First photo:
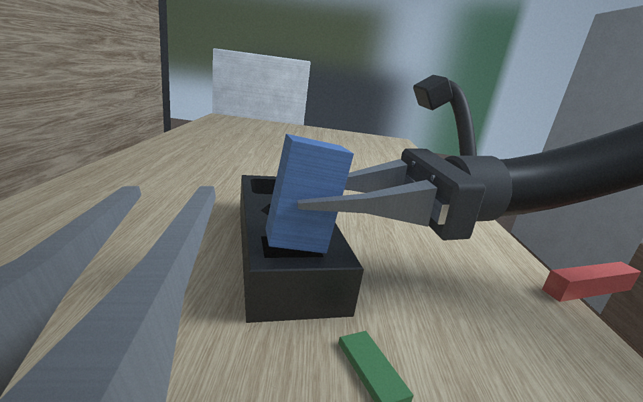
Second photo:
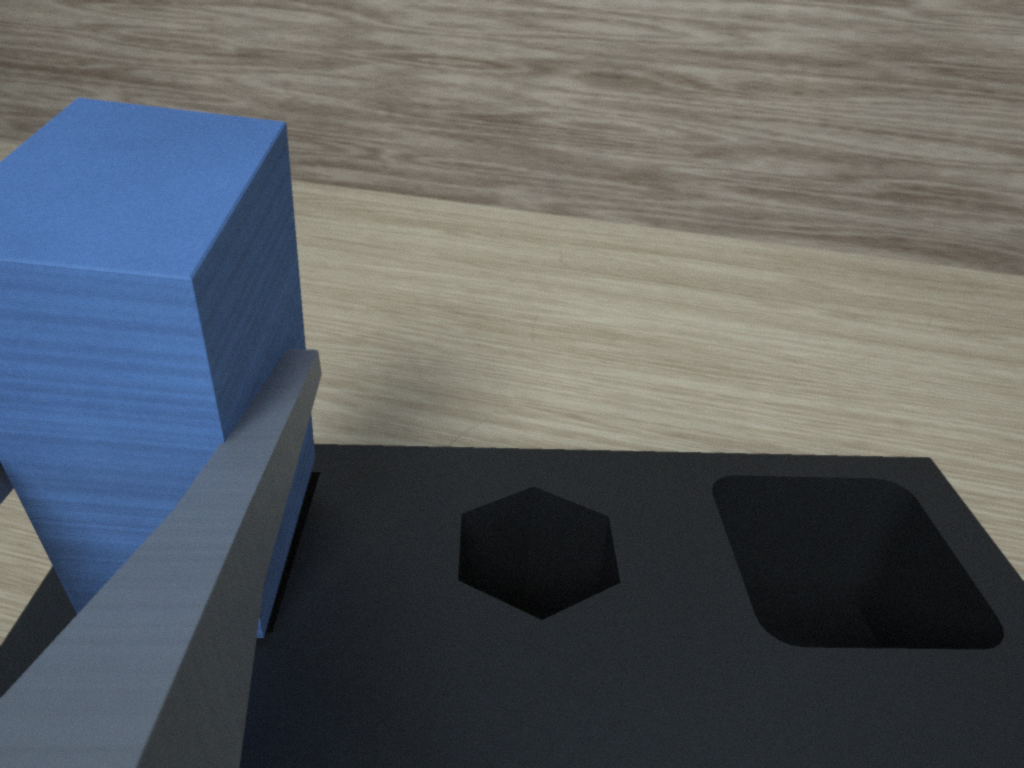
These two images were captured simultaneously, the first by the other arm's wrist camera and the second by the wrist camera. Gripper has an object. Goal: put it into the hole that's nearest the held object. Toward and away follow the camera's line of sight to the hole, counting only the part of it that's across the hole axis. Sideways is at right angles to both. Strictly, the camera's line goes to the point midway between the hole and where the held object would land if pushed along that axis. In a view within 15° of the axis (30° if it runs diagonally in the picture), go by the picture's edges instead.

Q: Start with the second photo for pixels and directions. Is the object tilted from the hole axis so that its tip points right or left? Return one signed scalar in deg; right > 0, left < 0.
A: 0

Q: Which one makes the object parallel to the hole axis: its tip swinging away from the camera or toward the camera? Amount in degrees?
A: 9 degrees toward

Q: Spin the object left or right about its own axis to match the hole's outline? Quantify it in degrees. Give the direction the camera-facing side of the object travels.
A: 1 degree right

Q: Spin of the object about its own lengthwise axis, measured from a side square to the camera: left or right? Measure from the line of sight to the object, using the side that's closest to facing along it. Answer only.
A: left

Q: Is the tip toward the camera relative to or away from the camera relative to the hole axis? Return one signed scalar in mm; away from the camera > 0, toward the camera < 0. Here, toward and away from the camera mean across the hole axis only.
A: -2

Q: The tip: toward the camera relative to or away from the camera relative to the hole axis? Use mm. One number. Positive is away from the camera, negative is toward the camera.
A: -2
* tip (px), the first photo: x=295, y=240
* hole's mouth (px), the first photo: x=291, y=246
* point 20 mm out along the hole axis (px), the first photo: x=293, y=225
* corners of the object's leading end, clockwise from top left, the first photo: x=265, y=228, x=317, y=236, x=326, y=253, x=268, y=246
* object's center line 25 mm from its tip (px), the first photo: x=301, y=213
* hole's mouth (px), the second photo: x=221, y=541
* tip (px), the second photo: x=212, y=532
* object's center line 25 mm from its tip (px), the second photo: x=193, y=453
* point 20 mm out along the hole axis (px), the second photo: x=204, y=472
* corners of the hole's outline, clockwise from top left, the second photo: x=180, y=469, x=320, y=471, x=272, y=632, x=93, y=630
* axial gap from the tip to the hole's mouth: 5 mm
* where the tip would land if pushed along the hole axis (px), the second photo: x=217, y=549
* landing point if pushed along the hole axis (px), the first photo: x=294, y=246
